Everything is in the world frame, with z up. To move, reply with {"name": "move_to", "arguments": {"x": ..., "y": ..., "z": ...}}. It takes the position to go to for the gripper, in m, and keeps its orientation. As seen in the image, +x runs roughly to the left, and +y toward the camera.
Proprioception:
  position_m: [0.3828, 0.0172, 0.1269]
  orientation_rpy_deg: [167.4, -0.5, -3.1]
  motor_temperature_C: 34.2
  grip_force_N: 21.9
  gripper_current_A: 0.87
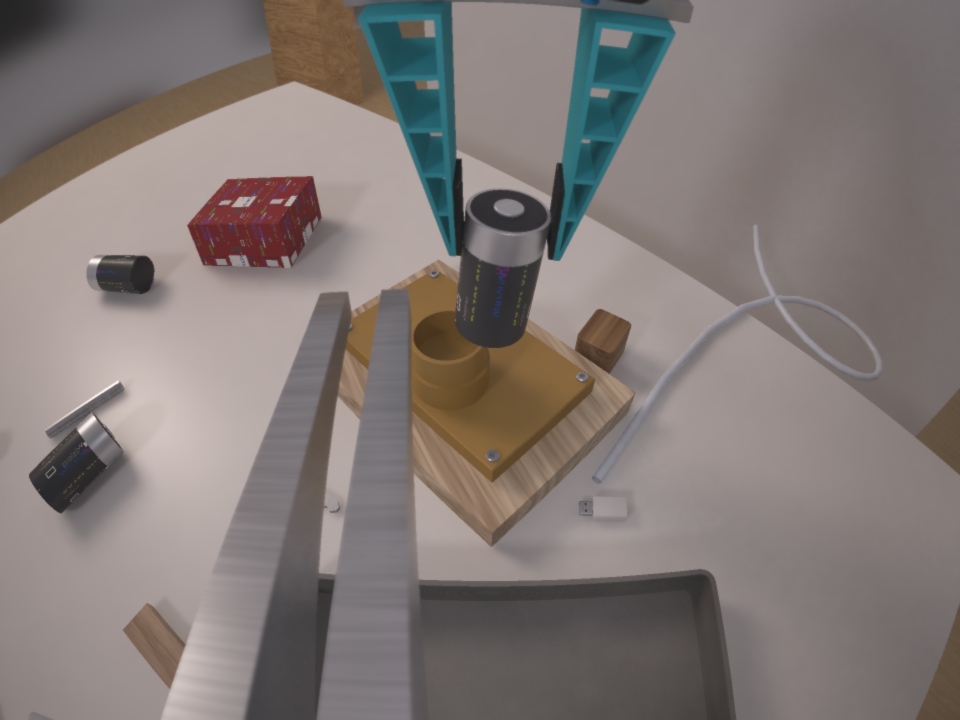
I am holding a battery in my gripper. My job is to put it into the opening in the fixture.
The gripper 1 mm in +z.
{"name": "move_to", "arguments": {"x": 0.3828, "y": 0.0172, "z": 0.1279}}

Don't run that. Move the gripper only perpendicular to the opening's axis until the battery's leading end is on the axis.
{"name": "move_to", "arguments": {"x": 0.4033, "y": 0.0109, "z": 0.1269}}
